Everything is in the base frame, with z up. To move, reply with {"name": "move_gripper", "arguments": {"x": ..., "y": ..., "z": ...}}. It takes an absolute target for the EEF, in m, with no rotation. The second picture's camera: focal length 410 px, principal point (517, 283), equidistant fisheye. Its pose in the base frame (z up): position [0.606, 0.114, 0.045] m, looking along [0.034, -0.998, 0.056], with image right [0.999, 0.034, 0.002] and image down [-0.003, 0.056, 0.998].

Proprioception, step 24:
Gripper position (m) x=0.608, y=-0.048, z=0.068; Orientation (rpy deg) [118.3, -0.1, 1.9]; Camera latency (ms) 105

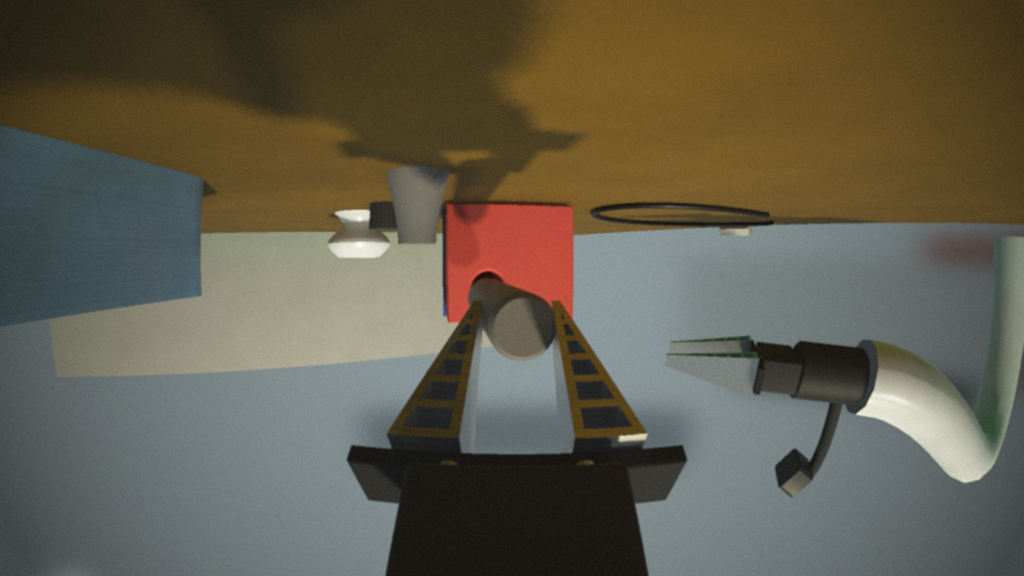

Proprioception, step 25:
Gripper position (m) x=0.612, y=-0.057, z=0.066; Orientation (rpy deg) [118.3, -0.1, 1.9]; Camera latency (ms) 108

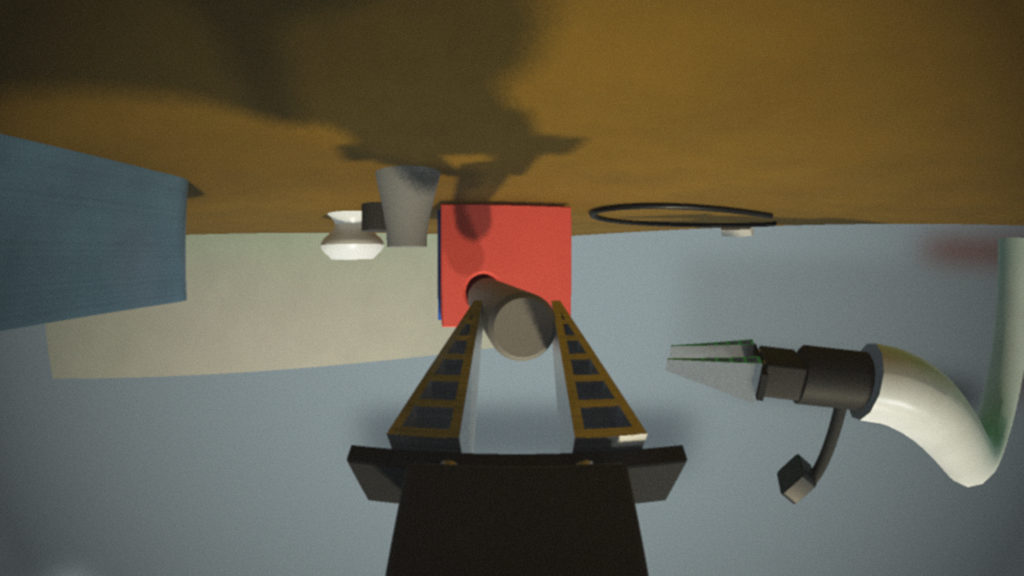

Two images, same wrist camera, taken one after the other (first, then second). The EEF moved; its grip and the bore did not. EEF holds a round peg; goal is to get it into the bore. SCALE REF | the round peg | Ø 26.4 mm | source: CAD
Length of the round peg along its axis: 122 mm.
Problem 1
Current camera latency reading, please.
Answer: 108 ms
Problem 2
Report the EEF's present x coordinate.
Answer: 0.612 m
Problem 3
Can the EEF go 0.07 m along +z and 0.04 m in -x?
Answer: {"name": "move_gripper", "arguments": {"x": 0.572, "y": -0.057, "z": 0.136}}
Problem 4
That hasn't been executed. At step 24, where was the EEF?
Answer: x=0.608, y=-0.048, z=0.068
